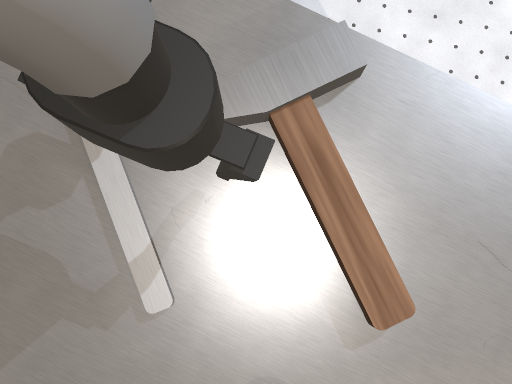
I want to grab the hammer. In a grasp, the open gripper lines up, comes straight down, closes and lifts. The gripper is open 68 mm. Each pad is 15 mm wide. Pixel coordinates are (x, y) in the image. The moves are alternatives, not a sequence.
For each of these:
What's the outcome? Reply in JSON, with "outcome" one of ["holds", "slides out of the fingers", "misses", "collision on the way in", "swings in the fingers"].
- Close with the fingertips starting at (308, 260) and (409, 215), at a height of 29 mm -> {"outcome": "misses"}
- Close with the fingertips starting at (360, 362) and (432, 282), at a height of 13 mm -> {"outcome": "slides out of the fingers"}
